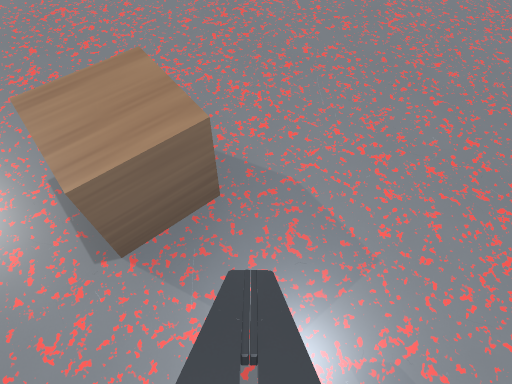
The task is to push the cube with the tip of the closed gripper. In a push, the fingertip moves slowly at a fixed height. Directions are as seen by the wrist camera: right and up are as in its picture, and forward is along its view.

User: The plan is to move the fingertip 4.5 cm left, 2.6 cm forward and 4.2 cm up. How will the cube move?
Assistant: It slides along with almost no turn.
